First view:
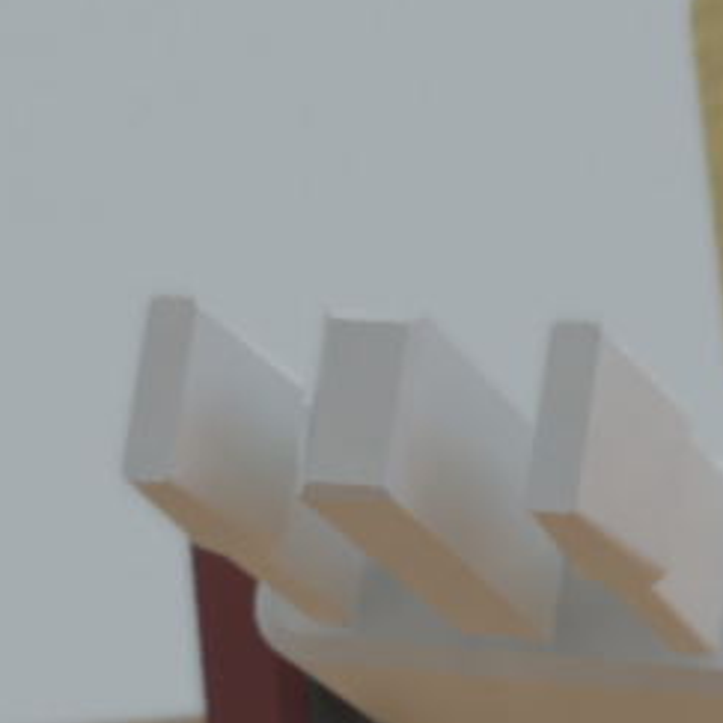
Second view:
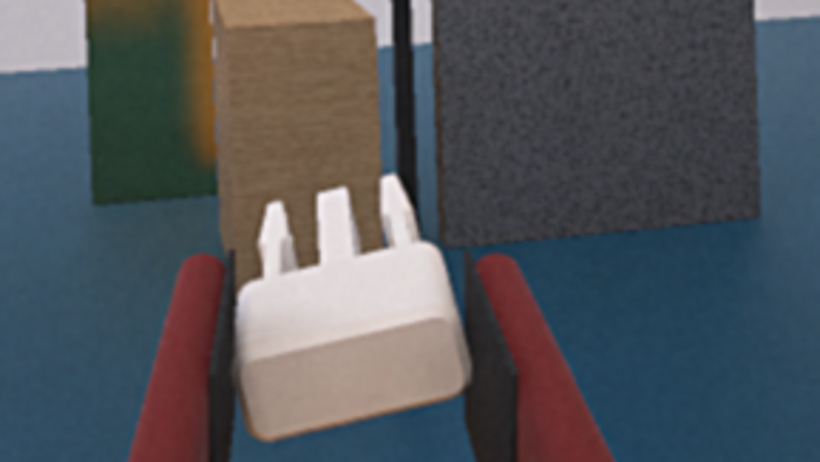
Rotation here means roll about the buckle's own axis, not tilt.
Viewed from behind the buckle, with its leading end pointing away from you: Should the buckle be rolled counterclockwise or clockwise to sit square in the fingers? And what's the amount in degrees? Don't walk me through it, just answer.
14° clockwise
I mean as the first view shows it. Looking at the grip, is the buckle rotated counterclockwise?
No
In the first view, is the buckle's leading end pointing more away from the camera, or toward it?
Toward
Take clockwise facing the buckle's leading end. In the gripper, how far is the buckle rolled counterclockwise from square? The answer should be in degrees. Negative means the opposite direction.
-14
